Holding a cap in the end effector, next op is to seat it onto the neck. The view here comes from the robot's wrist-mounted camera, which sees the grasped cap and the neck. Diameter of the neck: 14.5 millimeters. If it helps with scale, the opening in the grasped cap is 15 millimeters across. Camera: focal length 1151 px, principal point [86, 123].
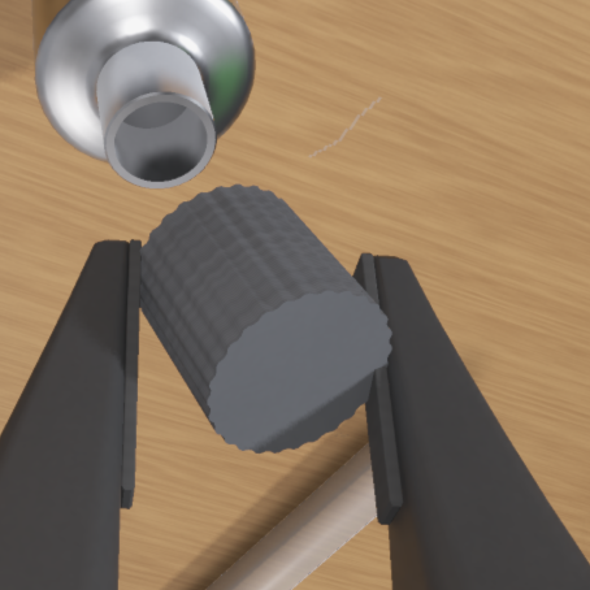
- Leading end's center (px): [217, 261]
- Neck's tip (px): [160, 142]
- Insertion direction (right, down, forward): [-0.06, -0.50, 0.86]
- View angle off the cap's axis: 44°
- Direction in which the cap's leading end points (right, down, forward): [-0.33, -0.47, 0.82]
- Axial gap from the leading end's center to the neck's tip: 0.0250 m
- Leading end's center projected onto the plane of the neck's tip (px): [186, 142]

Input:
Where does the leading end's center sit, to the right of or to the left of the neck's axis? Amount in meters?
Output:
Right, 0.0032 m

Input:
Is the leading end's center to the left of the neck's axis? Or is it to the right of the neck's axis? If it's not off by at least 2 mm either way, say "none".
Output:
Right

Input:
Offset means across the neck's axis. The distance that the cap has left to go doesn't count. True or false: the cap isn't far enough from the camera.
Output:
False

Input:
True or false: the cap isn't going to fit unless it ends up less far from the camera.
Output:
True

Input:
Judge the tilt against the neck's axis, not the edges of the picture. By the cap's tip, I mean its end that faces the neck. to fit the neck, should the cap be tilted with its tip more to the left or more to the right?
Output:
right

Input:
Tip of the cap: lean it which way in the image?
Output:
Right
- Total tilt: 16°
